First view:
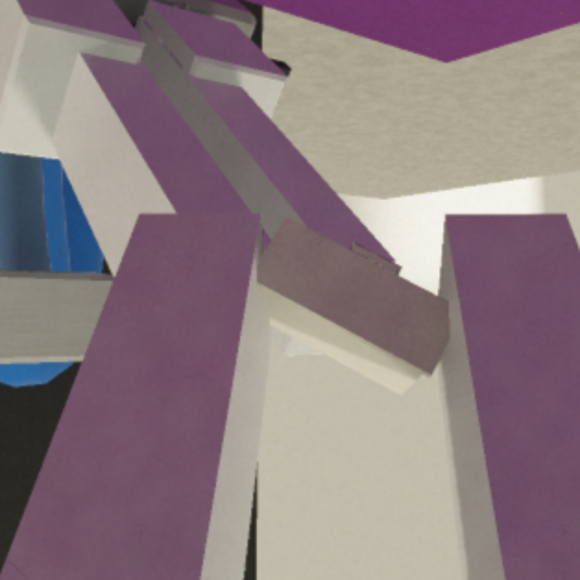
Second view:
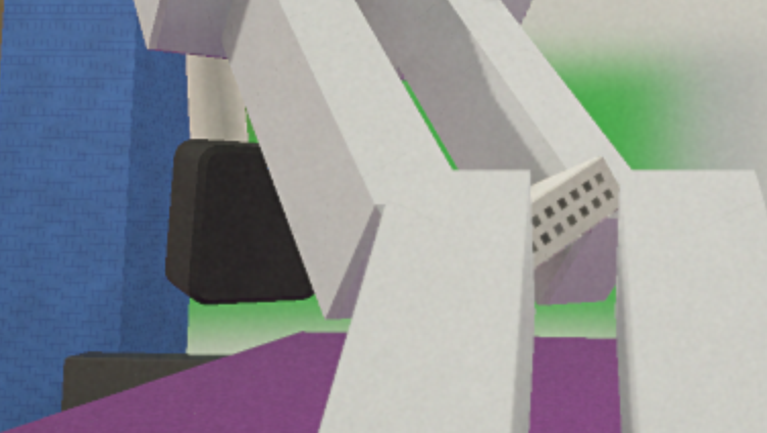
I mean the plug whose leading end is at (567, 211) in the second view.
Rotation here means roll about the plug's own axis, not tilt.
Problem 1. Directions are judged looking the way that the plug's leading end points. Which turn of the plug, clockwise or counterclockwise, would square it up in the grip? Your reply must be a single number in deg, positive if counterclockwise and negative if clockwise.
28
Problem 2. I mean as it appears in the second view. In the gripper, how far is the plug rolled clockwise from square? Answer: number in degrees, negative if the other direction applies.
-28
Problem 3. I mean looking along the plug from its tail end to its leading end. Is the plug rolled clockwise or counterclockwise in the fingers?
clockwise
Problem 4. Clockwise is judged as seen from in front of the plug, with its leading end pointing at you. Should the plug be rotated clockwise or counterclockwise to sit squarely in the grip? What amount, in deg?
clockwise, 28°
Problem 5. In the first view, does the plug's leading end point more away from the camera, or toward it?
away
